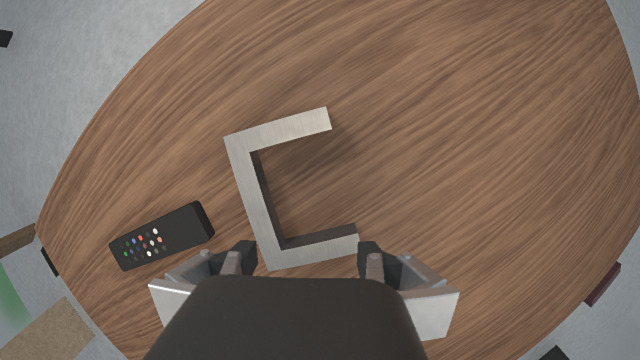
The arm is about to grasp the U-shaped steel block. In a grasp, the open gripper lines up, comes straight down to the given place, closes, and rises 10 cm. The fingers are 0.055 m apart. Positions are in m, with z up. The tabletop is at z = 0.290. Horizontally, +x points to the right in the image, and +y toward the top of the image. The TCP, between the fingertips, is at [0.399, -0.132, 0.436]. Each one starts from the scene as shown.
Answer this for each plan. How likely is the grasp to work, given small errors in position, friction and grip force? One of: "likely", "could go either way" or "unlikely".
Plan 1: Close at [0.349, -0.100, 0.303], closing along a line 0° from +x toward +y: unlikely
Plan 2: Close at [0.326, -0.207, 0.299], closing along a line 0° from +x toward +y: unlikely
